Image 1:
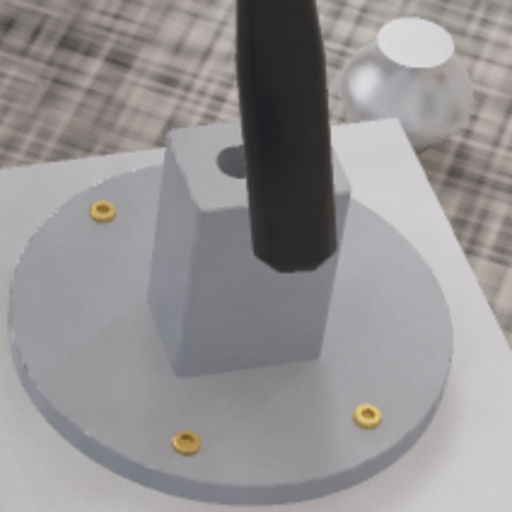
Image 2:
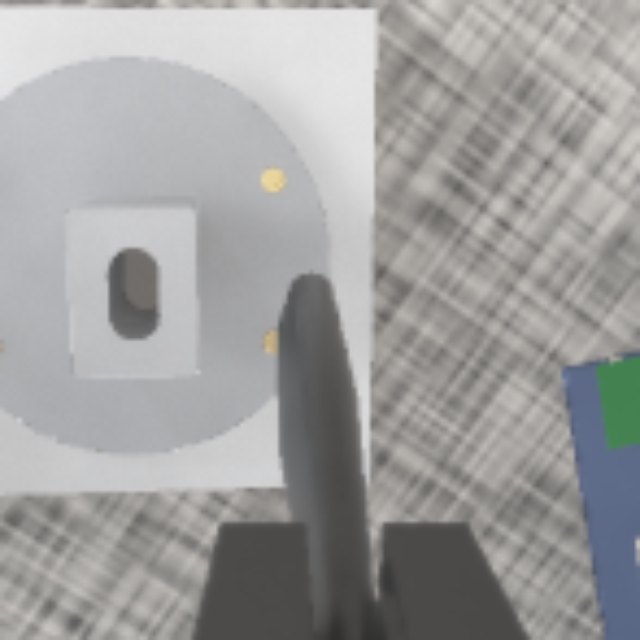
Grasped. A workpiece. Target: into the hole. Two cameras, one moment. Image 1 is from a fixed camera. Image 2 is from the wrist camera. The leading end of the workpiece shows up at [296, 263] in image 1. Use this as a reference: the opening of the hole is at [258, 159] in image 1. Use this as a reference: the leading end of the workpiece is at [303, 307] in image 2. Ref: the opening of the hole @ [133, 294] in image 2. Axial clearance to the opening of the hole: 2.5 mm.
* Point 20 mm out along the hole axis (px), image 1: [271, 78]
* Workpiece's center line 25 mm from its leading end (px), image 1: [287, 156]
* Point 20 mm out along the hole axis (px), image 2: [124, 313]
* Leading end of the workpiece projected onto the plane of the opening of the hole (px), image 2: [302, 305]
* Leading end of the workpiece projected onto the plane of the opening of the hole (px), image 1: [294, 273]
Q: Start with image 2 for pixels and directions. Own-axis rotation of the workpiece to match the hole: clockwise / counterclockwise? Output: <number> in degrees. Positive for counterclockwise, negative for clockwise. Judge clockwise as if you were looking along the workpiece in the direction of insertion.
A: +16
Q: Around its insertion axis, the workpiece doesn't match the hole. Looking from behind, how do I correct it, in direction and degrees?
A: Counter-clockwise by 16°
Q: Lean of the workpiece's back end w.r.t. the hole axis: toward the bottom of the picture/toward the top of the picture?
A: Down
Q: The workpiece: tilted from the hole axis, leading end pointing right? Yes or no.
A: Yes
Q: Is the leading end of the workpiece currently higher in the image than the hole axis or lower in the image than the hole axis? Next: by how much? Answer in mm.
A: Lower, 2.1 mm
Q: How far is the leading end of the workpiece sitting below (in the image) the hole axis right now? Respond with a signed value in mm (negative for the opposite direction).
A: +2.1
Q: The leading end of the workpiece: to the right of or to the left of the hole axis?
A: Right
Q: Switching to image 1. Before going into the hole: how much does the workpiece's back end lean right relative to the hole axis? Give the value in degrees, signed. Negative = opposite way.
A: -10
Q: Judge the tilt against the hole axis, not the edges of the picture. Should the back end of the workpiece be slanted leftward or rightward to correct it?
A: It should be slanted rightward.
